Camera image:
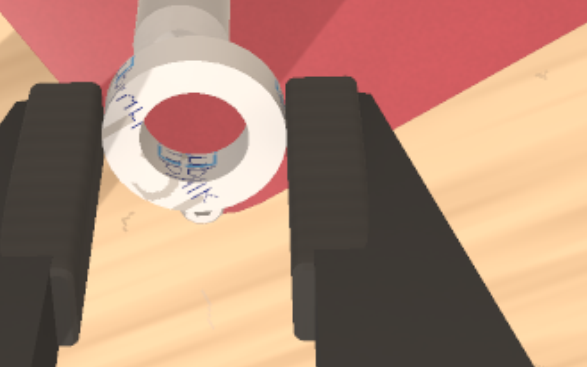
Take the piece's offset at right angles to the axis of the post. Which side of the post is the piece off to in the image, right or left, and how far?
Right, 2.0 mm
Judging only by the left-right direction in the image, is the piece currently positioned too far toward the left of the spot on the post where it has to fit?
No
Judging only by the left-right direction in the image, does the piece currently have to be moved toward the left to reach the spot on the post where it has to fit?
Yes
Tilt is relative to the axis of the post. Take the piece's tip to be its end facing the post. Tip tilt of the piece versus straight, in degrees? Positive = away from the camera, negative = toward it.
-3°
